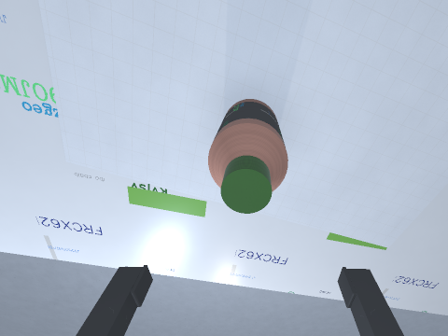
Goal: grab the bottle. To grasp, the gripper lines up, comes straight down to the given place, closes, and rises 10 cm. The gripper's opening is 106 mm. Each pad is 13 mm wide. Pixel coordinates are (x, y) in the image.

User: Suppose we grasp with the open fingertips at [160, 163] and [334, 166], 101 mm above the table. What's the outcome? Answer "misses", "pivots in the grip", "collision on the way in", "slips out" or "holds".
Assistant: holds
